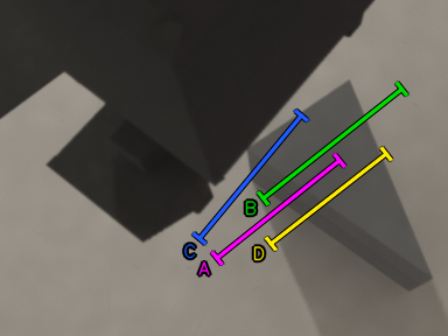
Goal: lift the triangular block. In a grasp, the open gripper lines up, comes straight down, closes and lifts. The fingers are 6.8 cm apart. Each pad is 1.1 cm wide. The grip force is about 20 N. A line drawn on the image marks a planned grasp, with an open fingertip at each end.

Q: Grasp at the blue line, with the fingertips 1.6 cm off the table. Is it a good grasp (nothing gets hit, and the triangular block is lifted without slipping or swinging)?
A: No.
